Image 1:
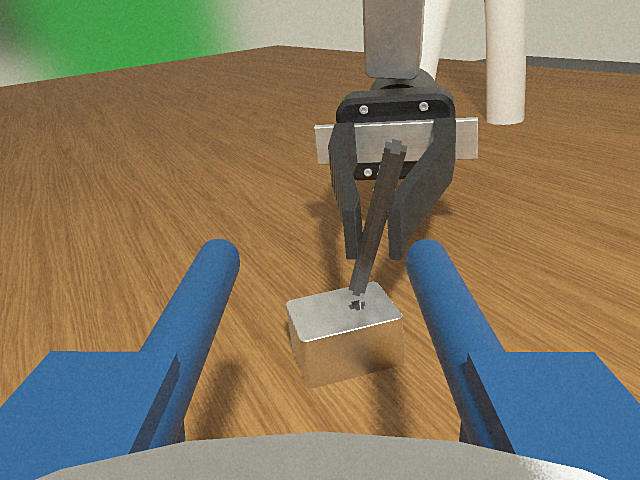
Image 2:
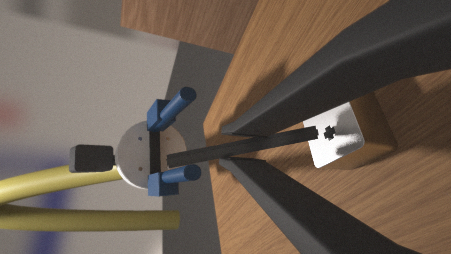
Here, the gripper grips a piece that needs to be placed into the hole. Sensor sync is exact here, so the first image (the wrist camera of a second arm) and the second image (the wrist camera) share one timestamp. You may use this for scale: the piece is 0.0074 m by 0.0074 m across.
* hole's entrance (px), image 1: [357, 305]
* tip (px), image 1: [357, 288]
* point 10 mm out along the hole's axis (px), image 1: [356, 286]
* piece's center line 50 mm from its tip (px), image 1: [377, 213]
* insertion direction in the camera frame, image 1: [0.10, 0.91, 0.40]
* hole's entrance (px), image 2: [329, 133]
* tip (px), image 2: [315, 132]
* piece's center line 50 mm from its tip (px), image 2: [226, 149]
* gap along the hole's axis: 9.0 mm
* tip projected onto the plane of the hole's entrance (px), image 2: [328, 133]
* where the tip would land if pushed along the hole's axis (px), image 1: [358, 306]

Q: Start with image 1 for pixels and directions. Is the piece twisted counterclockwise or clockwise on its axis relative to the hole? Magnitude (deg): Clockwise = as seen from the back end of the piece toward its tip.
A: clockwise, 25.9°

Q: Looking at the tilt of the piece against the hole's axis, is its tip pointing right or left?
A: left

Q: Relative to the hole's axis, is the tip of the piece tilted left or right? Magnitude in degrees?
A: left, 12.0°

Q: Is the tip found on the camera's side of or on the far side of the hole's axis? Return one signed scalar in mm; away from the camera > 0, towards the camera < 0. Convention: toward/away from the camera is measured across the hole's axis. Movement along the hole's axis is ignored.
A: -0.8

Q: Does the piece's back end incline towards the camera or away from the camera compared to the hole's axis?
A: towards
